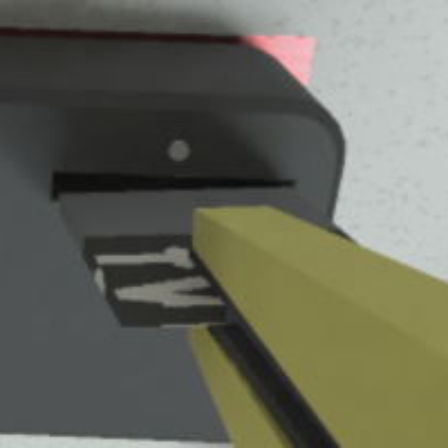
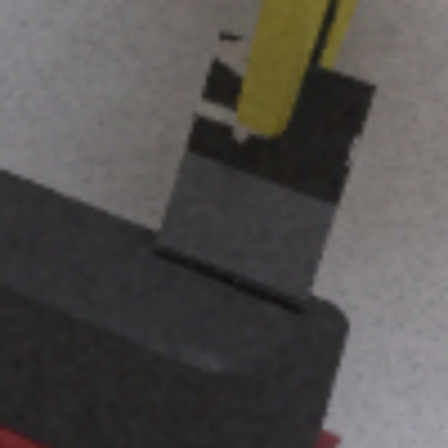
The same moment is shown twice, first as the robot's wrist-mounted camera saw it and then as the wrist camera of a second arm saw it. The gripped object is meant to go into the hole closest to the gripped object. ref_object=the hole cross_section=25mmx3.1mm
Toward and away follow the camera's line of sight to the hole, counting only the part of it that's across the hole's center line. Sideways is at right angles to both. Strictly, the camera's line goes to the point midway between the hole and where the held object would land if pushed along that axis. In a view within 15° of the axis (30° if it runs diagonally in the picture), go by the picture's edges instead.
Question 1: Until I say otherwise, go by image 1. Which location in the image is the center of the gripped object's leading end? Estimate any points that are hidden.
(174, 199)
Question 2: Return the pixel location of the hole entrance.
(172, 190)
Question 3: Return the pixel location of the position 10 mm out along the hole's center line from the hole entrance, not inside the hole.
(194, 230)
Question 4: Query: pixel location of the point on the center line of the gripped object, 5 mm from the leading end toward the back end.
(186, 214)
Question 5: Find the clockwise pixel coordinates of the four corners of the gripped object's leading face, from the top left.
(58, 193), (292, 186), (290, 206), (58, 212)
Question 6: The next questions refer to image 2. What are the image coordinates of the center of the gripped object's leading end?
(231, 271)
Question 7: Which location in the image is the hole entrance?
(229, 282)
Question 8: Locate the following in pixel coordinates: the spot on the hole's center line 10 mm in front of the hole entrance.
(246, 216)
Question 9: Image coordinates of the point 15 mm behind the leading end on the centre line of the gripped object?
(262, 172)
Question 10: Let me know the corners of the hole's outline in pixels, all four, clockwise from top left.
(151, 253), (162, 250), (309, 310), (299, 314)
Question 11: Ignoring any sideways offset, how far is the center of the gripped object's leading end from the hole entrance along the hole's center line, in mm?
1.6 mm
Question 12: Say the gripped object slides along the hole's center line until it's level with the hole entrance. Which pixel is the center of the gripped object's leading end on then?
(228, 282)
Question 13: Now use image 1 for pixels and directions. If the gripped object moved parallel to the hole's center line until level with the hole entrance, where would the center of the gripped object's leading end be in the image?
(171, 193)
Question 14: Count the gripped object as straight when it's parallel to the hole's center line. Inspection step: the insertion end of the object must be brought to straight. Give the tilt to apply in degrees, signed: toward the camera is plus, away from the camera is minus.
5°
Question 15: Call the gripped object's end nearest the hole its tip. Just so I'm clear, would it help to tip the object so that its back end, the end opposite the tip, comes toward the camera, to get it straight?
No
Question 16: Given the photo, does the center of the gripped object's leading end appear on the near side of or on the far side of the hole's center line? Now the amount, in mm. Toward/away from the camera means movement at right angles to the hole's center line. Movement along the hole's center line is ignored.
0.2 mm to the far side
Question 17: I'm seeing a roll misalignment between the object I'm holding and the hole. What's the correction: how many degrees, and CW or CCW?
4° CW
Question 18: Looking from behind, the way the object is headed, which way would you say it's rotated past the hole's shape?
Counterclockwise.
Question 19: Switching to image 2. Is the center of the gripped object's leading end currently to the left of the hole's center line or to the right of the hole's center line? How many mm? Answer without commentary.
0.2 mm left
